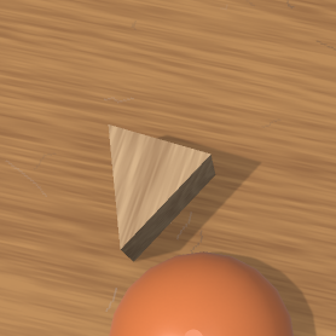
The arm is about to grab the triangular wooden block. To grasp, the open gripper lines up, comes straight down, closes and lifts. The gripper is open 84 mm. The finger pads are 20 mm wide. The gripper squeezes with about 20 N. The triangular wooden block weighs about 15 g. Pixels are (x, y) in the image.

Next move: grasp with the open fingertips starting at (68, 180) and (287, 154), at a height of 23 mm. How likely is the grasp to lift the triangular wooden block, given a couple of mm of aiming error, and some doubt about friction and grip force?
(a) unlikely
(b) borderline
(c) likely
c
